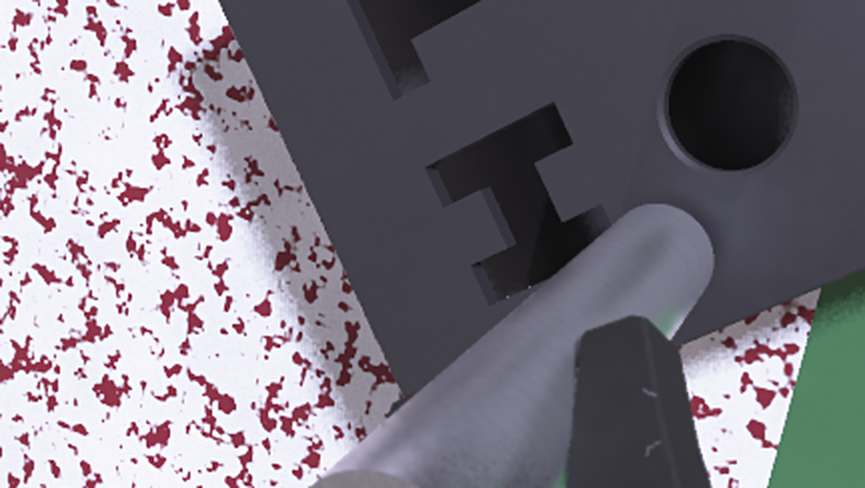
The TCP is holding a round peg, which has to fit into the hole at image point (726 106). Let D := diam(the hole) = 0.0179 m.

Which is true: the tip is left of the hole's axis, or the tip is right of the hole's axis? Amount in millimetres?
9 mm left

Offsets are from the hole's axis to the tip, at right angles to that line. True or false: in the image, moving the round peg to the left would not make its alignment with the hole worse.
False

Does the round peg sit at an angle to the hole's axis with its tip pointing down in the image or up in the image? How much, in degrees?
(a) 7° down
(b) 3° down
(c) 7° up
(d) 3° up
c

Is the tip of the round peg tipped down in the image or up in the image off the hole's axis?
Up

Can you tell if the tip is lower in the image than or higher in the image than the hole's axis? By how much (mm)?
20 mm lower

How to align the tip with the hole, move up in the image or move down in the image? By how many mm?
20 mm up

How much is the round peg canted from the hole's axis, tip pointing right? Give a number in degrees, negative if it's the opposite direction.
1
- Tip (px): (659, 257)
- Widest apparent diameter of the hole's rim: 133 px
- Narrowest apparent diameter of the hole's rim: 129 px
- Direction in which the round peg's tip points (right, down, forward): [0.25, -0.23, 0.94]
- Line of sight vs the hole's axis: 11°
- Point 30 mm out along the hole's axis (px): (673, 116)
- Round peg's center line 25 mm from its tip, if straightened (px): (604, 297)
